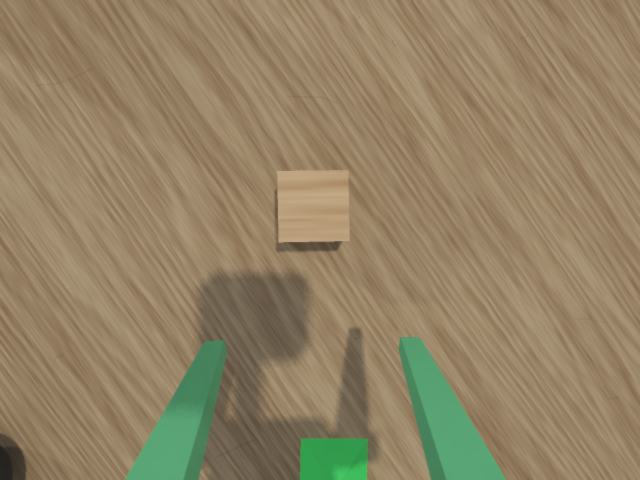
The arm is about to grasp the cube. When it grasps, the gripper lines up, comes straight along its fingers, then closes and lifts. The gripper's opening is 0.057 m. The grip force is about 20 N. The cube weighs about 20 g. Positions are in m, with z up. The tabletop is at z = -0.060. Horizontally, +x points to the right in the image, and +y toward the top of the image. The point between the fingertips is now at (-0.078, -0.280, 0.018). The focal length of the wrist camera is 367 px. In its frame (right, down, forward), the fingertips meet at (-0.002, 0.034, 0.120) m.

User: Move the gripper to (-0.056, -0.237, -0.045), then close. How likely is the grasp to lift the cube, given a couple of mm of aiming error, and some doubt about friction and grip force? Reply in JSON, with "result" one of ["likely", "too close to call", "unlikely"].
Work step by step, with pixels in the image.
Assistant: Open fingertips: (299, 222) and (413, 220)
Their height above the table: 0.015 m
Way in: a finger hits the cube at (288, 241).
Answer: {"result": "unlikely"}
